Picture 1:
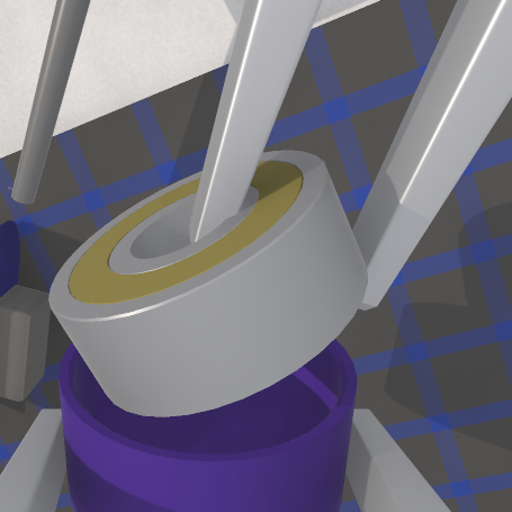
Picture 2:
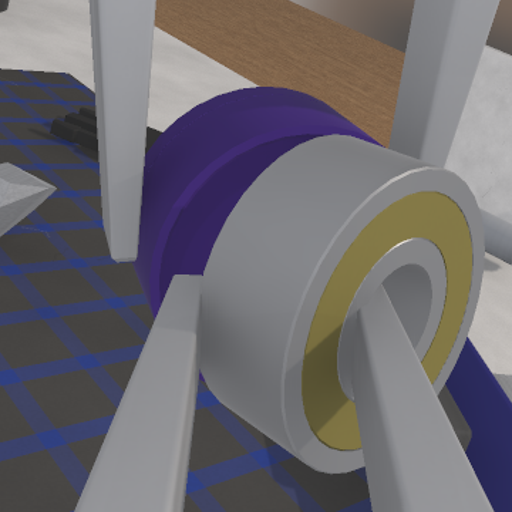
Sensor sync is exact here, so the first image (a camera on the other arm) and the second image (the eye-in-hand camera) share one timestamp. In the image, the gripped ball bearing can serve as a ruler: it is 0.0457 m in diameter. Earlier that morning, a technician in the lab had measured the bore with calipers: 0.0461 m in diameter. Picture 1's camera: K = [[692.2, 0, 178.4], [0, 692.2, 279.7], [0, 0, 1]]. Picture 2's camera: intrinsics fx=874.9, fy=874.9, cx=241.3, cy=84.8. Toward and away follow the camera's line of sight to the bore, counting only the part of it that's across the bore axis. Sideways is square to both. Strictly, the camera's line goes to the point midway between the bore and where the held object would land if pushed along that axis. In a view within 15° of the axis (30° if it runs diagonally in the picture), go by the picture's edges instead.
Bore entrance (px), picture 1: (206, 363)
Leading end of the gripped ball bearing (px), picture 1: (227, 315)
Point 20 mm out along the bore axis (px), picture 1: (209, 257)
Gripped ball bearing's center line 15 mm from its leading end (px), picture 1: (187, 237)
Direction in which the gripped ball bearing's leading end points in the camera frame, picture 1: [0.44, 0.81, 0.39]
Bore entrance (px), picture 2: (296, 267)
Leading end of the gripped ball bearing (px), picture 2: (307, 276)
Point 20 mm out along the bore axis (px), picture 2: (343, 327)
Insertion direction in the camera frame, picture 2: [-0.29, -0.26, 0.92]
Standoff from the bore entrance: 1.19 cm
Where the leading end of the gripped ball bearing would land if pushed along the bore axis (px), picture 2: (282, 243)
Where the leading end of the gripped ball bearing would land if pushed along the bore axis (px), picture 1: (225, 378)
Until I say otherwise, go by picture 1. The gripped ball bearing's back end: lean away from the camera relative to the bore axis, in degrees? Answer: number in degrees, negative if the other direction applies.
-2
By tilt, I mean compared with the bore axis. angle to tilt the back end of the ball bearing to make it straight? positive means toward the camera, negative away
-2°
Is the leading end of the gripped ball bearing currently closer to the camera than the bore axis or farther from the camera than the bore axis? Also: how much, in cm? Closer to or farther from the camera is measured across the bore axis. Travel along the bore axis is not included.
Closer, 0.45 cm
